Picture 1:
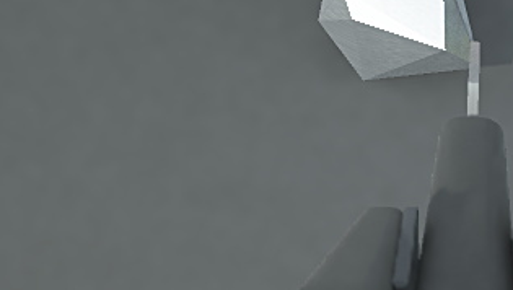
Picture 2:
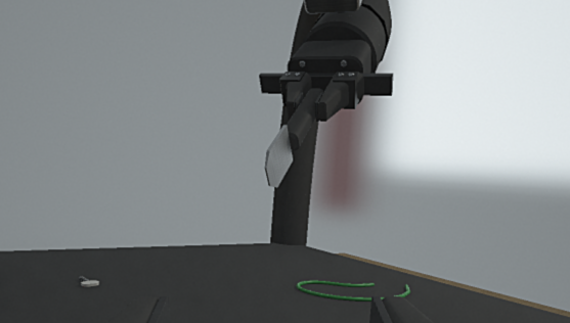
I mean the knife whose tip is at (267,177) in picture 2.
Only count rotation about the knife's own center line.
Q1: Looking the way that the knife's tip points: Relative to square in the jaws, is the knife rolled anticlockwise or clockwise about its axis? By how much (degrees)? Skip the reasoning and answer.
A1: Clockwise, 1.9 deg

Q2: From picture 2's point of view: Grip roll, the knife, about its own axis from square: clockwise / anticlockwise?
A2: Anticlockwise

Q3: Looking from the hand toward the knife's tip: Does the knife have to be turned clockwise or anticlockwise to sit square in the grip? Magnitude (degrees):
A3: Anticlockwise, 1.9 deg
